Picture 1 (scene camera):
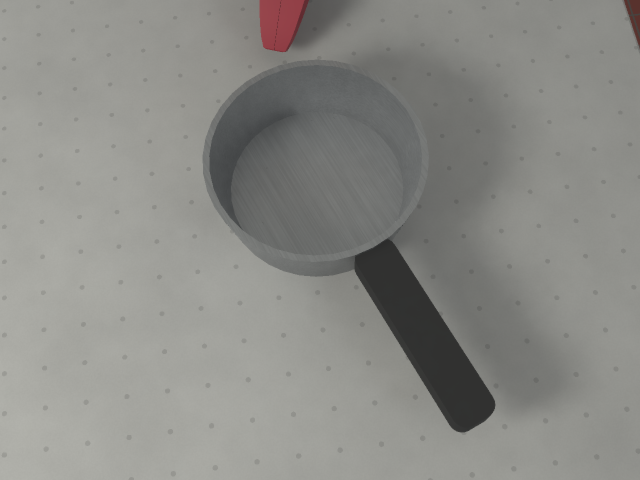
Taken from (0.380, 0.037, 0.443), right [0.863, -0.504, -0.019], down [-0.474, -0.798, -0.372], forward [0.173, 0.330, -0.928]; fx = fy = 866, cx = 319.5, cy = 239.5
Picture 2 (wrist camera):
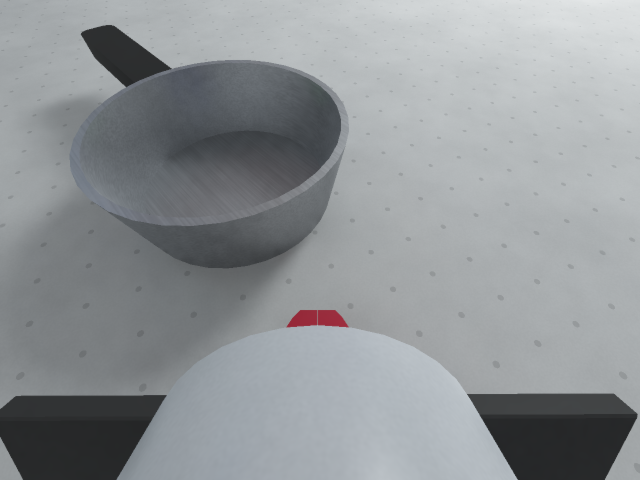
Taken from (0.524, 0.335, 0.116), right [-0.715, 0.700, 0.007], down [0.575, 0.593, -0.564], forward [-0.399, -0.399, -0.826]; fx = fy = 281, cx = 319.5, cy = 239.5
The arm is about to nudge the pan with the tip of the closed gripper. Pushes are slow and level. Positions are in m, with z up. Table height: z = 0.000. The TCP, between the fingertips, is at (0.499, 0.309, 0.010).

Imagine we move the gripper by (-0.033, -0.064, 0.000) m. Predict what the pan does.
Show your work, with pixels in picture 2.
The push goes from (317, 316) to (277, 186).
In picture 2, it goes mostly up.
The center of mass is at (223, 159). Projected to the push's height, it's at (226, 167).
The push's line passes right of the center of mass.
Pushing up, right of the center of mass, turns it counterclockwise.
Answer: It slides, and turns counterclockwise by about 10° (seen from above).
